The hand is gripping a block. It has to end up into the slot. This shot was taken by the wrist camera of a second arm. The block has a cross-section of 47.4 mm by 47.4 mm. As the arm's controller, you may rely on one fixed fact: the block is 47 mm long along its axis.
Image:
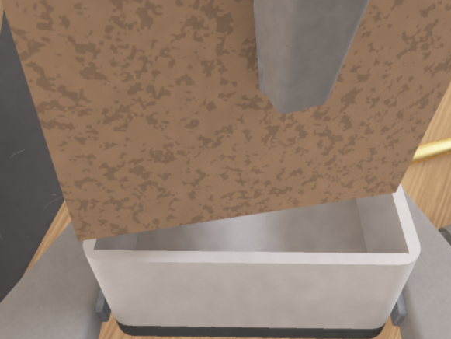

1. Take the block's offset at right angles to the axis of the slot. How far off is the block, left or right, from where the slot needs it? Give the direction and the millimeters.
6.5 mm left

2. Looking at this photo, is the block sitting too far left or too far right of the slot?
It's sitting too far left.

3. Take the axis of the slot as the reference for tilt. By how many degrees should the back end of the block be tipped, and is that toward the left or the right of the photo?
5°, toward the left.

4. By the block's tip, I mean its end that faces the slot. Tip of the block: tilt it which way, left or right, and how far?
5° to the right

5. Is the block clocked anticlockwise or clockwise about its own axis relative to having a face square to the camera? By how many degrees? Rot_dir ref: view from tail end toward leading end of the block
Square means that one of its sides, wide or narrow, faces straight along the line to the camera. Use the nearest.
anticlockwise, 14°

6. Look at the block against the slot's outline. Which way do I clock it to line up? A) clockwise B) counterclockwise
A

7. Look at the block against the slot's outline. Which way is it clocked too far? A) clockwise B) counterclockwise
B
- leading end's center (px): [215, 115]
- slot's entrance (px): [251, 146]
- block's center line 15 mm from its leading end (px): [218, 38]
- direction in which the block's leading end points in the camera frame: [-0.08, 0.68, 0.73]

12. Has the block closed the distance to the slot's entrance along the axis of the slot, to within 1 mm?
no
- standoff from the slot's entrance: 7.3 mm
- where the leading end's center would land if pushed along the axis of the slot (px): [217, 146]
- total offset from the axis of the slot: 6.5 mm
